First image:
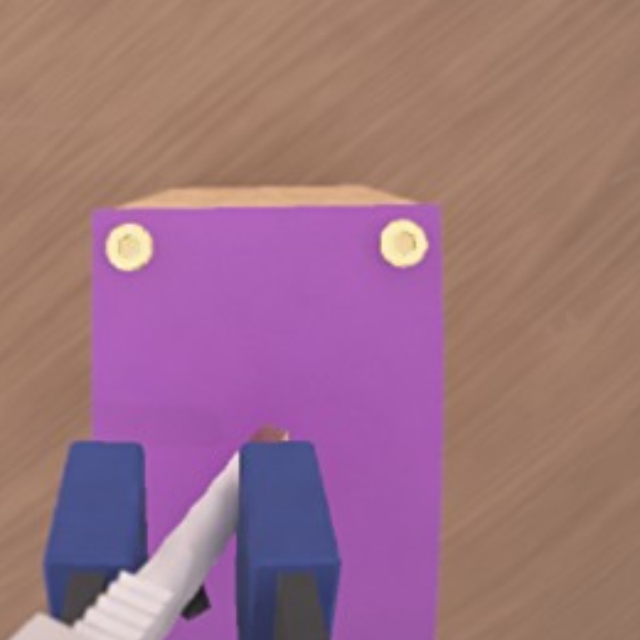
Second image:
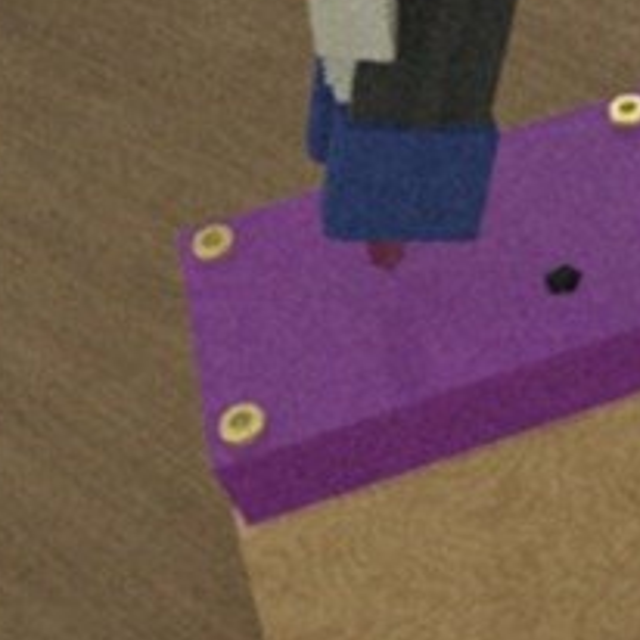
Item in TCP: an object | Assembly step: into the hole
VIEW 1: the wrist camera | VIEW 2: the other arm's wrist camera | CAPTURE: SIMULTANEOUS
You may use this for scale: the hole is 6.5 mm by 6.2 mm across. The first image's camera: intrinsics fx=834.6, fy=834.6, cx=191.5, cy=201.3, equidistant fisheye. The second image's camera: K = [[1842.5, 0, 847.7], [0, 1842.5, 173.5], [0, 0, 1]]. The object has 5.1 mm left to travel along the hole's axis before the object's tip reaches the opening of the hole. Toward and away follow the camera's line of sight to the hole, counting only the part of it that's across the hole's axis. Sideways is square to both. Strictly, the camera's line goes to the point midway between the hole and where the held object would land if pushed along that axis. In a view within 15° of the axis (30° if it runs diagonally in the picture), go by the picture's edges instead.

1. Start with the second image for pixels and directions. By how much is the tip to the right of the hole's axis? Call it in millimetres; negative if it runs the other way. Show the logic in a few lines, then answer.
Tip at (387, 256), hole at (563, 280)
Gap along the axis ≈ 5.1 mm
Pushed straight in, it lands at (396, 277)
Its miss has a component of 154.8 px to the left
Scale that way ≈ 6.62 px/mm
Offset = 154.8 / 6.62 = 23.4 mm
=> -23.4

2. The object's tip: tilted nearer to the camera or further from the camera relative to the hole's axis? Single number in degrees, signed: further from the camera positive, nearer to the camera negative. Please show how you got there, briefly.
Tip at (387, 256)
50 mm back along its center line: (363, 63)
If it were straight, that would be at (284, 18)
The difference has a component of 56.7 px nearer to the camera
At about 4.91 px/mm, that's 56.7 / 4.91 = 11.5 mm
Its back end leans asin(11.5 / 50) = 13° that way, so its tip points further from the camera
=> 13

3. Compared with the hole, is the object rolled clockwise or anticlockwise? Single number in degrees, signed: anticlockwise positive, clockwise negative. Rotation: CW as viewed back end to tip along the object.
-18

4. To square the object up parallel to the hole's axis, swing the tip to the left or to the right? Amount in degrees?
right, 9 degrees

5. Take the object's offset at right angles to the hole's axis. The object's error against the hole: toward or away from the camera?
Away

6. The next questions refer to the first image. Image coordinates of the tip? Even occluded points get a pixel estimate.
(271, 442)

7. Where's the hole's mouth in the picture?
(188, 600)

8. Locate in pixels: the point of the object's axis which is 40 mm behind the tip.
(168, 582)

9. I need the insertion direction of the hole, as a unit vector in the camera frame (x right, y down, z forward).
[0.09, 0.13, 0.99]

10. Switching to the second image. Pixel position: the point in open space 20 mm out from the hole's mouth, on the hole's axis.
(535, 194)

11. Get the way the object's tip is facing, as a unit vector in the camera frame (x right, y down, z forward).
[-0.15, 0.54, 0.83]

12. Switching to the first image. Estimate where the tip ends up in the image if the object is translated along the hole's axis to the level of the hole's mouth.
(271, 436)
